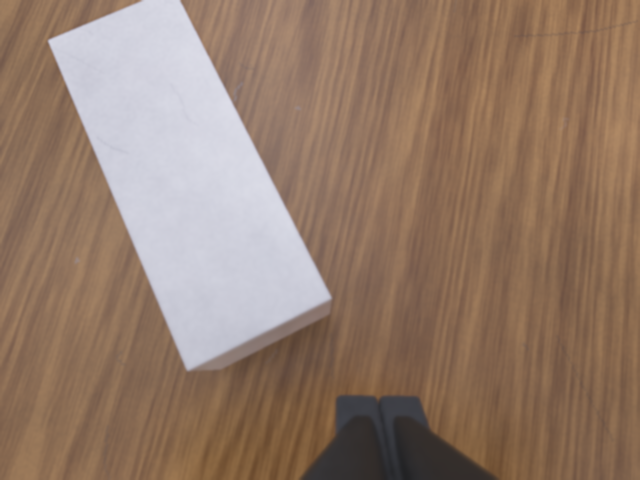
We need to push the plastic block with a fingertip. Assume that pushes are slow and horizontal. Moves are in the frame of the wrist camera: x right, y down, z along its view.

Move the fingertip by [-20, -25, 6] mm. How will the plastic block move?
It slides along with almost no turn.
